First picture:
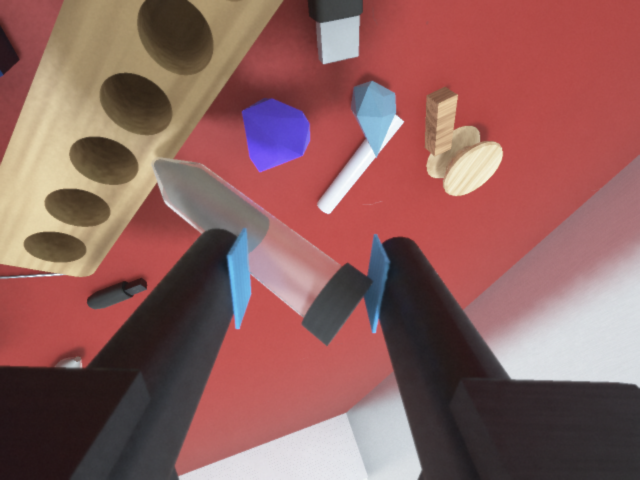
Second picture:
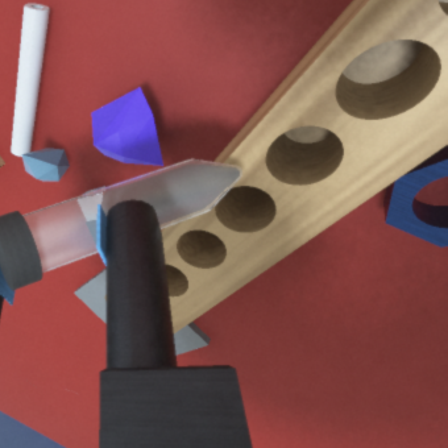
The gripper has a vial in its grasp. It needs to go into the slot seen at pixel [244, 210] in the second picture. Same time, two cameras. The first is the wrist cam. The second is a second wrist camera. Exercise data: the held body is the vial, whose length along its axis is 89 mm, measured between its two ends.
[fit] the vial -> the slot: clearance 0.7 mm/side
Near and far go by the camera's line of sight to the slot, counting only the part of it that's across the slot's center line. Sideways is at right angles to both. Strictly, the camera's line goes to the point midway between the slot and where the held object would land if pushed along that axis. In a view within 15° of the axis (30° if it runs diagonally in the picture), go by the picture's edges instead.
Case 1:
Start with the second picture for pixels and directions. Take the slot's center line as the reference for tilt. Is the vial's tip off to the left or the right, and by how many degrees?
The right, 34.2°
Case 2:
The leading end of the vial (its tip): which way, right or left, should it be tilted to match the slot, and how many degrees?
Left, 34.2°
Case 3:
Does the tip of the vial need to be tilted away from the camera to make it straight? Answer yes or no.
yes
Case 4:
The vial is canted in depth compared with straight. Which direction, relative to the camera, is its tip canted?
Toward the camera
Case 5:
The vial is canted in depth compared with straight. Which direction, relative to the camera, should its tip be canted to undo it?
Away from the camera
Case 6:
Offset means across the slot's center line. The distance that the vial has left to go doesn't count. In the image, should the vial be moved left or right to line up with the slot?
Right
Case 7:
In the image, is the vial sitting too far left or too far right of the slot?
Left
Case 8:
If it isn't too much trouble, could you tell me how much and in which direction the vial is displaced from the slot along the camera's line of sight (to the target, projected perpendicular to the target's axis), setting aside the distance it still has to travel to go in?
16.8 mm toward the camera
